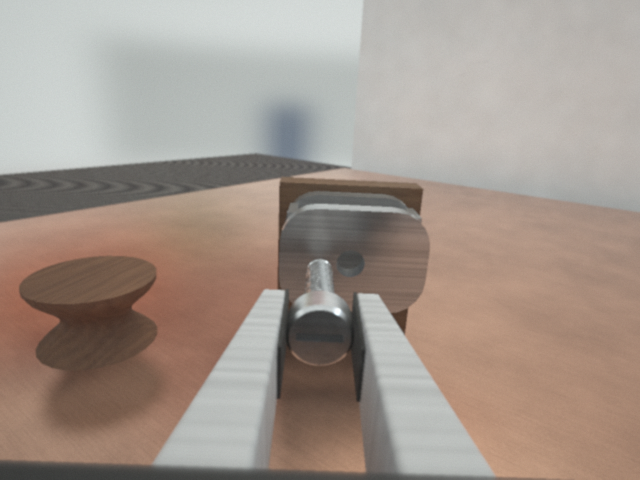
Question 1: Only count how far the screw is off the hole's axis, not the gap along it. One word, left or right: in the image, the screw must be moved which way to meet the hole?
right

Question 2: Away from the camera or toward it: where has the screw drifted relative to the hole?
Toward it
